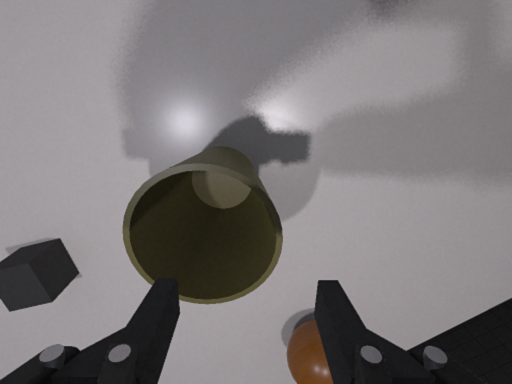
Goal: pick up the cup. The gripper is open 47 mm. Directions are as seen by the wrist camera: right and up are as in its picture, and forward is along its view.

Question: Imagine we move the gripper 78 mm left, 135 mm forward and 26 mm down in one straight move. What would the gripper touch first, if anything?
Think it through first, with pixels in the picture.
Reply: Path of the gripper's tip: (247, 297) to (156, 267)
Height above the table: 162 mm to 43 mm
After 73 mm, a finger hits the cup at (133, 265).
Answer: The cup
